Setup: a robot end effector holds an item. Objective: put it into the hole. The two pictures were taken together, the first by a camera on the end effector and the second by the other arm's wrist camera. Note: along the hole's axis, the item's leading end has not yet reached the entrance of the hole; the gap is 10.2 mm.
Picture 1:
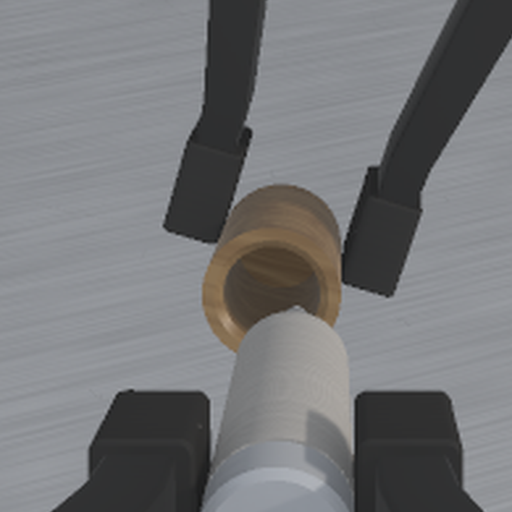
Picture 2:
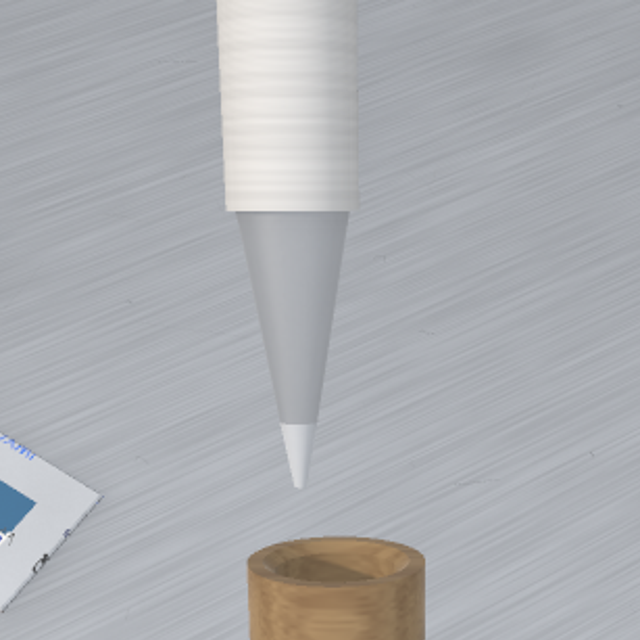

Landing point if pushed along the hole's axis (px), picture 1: (298, 295)
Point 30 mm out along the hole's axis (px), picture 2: (333, 326)
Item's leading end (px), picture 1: (297, 310)
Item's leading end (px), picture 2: (300, 486)
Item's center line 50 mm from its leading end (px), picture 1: (288, 400)
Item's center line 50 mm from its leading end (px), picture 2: (288, 56)
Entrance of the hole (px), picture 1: (271, 296)
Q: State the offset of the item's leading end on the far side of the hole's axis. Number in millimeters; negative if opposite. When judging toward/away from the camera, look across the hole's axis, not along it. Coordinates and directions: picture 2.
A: -1.3
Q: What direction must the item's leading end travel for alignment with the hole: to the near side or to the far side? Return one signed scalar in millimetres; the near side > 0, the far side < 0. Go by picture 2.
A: -1.3
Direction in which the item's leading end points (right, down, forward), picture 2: [0.00, 0.94, 0.33]
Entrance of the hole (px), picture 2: (336, 560)
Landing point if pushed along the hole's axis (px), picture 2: (302, 563)
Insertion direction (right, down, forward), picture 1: [0.02, -0.20, 0.98]
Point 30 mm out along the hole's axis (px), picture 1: (262, 344)
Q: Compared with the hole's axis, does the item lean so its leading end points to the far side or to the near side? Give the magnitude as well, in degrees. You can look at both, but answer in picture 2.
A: Far side, 0.9 degrees
